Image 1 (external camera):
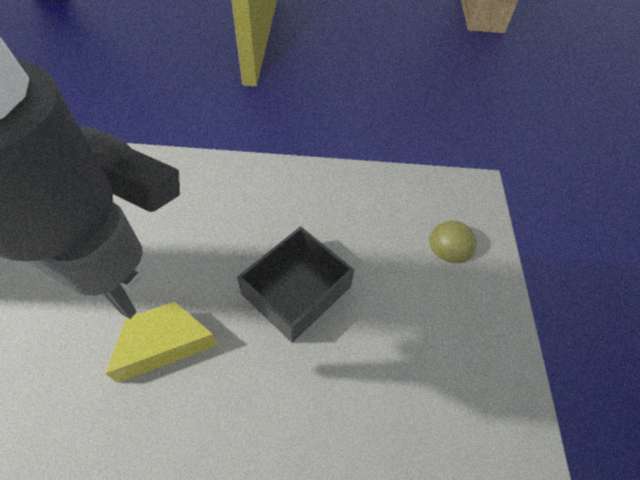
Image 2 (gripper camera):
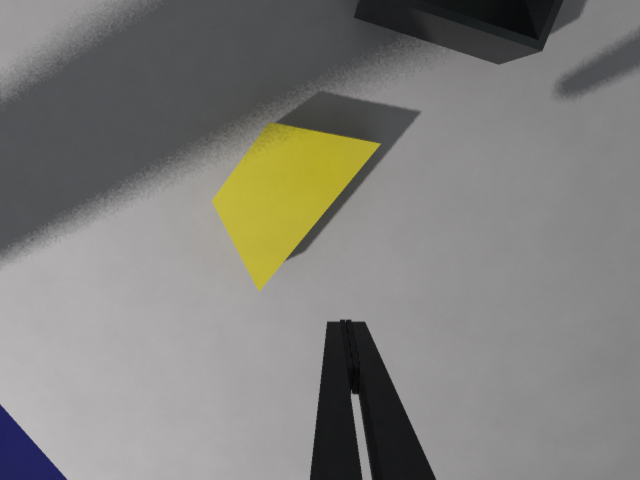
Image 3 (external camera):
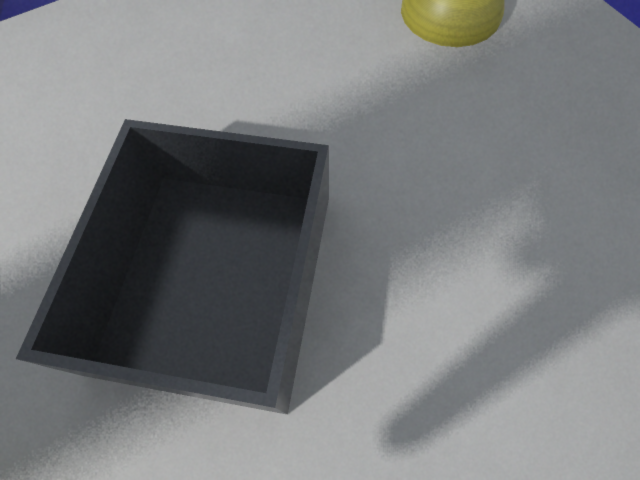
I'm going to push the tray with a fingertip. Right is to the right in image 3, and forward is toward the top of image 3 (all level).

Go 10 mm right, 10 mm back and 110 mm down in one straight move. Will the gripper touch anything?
No.
